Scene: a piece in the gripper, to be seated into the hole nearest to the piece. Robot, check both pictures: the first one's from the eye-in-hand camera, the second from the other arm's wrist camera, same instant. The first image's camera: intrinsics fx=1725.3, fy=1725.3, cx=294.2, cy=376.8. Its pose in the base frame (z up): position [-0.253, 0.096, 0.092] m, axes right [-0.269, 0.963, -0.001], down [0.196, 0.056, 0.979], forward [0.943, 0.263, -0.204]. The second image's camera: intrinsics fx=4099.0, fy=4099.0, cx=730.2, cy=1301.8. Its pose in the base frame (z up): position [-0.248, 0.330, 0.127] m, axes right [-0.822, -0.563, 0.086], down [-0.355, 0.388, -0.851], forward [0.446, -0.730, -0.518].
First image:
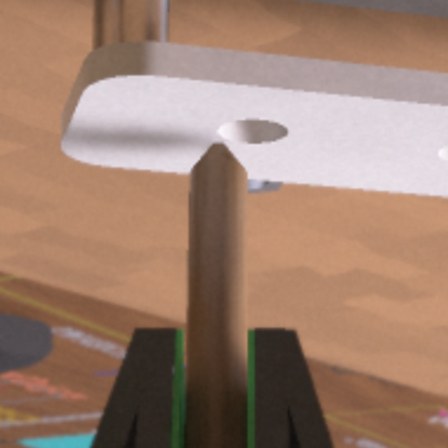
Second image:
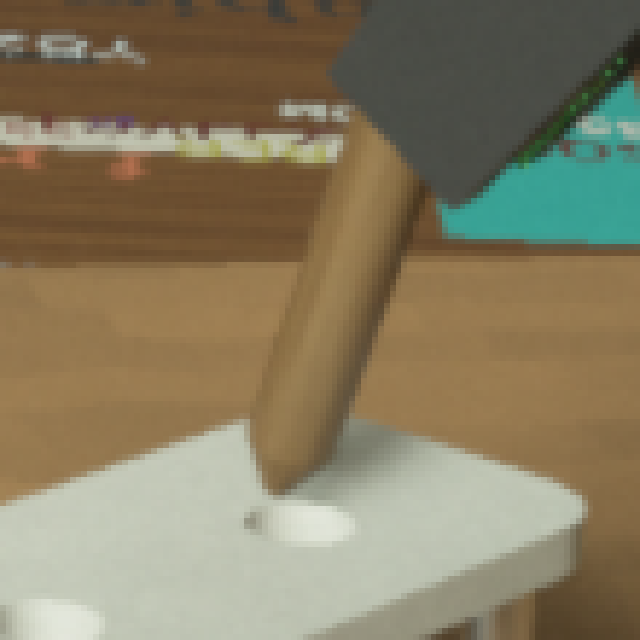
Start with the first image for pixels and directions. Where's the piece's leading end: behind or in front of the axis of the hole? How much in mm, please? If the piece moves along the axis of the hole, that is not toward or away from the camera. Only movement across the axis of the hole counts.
behind, 4 mm
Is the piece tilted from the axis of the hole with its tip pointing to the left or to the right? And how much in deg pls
0°
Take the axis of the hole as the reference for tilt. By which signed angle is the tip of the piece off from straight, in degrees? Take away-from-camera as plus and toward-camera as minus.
+17°
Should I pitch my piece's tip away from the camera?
No.
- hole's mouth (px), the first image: (253, 131)
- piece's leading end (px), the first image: (218, 147)
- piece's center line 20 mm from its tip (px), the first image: (217, 313)
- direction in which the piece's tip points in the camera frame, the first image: [-0.01, -0.87, 0.49]
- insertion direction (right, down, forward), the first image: [0.00, -0.98, 0.20]
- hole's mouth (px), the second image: (300, 523)
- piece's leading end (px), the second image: (273, 489)
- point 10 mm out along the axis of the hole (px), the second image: (305, 370)
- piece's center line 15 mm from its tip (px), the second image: (344, 284)
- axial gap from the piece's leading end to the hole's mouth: 0 mm
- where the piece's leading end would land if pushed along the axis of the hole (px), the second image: (273, 495)
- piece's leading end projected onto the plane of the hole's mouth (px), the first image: (218, 143)
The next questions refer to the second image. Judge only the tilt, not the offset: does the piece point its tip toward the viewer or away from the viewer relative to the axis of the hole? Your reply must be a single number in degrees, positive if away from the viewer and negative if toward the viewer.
+8
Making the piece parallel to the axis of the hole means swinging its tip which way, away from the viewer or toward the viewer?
toward
